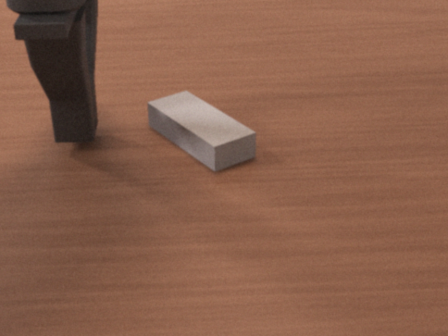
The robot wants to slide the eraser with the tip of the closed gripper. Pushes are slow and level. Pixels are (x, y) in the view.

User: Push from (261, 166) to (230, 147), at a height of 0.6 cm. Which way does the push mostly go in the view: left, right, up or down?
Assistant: left

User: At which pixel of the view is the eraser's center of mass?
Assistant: (199, 128)

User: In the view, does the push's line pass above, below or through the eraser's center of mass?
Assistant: Through it

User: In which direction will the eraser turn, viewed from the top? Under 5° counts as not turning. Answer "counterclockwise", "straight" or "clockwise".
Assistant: straight
